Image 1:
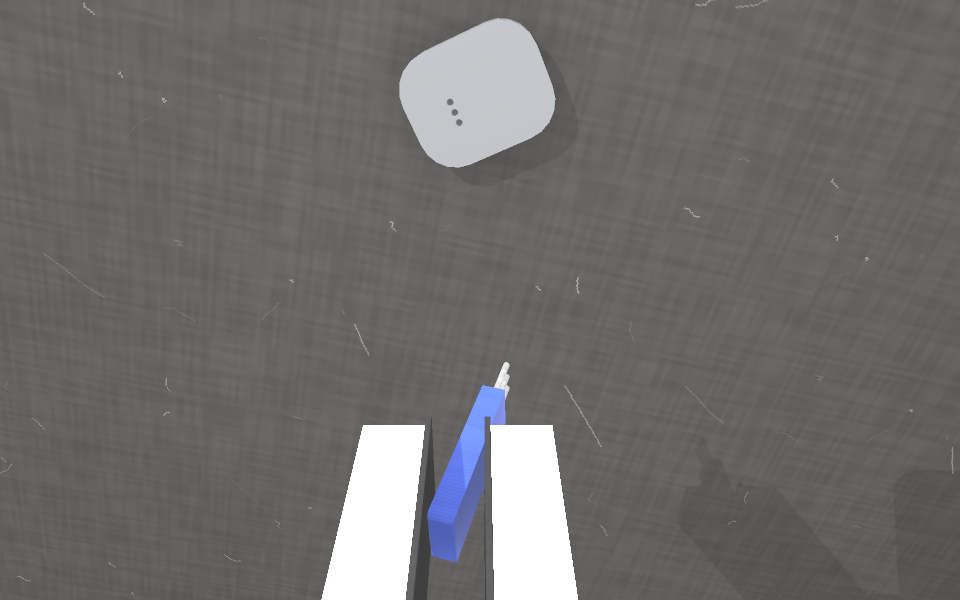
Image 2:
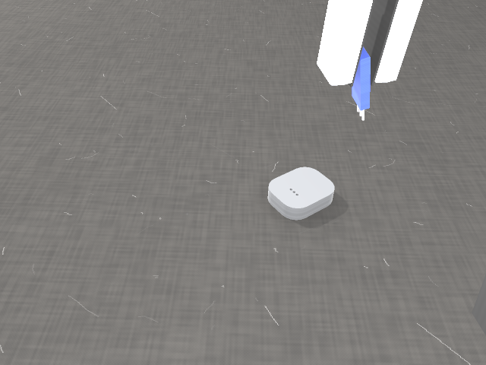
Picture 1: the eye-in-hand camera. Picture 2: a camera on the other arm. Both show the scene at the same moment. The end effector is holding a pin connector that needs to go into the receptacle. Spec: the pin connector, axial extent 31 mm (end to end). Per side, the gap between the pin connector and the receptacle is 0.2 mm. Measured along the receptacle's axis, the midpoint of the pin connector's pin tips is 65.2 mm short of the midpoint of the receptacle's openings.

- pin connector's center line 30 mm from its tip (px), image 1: (444, 532)
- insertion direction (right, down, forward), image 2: [-0.01, 0.76, 0.65]

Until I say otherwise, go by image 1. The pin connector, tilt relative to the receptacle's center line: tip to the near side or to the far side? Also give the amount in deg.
near side, 12°

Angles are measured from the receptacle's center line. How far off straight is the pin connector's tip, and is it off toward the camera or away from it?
12°, toward the camera

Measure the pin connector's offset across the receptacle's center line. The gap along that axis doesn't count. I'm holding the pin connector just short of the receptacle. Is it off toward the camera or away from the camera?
It's off away from the camera.
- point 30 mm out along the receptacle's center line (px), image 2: (299, 146)
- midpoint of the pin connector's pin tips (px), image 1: (506, 376)
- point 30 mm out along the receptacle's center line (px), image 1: (445, 140)
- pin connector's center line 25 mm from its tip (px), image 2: (360, 65)

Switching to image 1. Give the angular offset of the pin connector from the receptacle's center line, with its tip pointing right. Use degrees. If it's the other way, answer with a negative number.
+15

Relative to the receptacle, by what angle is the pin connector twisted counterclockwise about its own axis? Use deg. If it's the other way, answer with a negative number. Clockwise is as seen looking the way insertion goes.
-24
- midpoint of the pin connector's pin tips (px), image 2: (360, 115)
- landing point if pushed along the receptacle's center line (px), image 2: (335, 229)
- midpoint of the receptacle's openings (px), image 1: (454, 112)
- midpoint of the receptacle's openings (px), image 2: (294, 191)
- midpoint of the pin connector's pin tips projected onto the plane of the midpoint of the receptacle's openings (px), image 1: (504, 236)
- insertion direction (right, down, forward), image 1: [0.03, -0.44, 0.90]

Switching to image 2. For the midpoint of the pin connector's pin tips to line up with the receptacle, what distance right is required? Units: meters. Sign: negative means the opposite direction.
-0.0238

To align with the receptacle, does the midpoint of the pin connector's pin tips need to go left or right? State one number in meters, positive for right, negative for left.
-0.0238
